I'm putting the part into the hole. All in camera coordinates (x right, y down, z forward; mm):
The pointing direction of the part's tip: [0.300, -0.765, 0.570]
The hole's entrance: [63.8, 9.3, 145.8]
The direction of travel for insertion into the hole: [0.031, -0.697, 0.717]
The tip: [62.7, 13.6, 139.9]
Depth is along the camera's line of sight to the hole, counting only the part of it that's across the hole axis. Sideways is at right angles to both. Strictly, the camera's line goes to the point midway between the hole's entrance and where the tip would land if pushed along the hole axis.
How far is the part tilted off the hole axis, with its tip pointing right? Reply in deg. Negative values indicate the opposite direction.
18
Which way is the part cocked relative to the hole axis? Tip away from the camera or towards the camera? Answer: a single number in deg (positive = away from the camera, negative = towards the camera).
0
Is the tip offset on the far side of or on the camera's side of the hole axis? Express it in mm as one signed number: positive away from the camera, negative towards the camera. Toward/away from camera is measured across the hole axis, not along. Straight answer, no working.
-1.3
